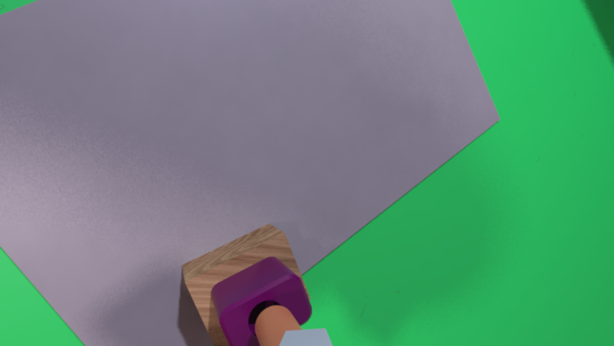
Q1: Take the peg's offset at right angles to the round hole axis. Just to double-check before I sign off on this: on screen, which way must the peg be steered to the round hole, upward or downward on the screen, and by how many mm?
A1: Downward, 2.9 mm
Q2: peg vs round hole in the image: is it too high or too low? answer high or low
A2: high
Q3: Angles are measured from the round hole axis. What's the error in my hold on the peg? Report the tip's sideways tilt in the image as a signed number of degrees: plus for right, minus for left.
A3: 5°
